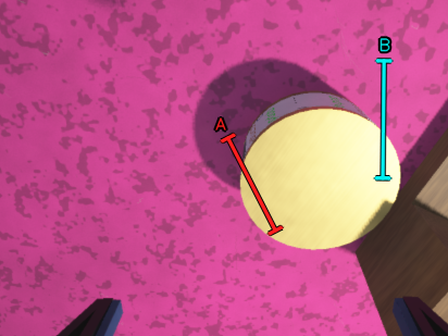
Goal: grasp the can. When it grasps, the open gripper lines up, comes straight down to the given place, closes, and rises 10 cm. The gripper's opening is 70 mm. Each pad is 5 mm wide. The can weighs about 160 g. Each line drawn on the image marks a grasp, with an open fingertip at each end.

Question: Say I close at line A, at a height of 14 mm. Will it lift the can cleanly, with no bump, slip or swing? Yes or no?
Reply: No
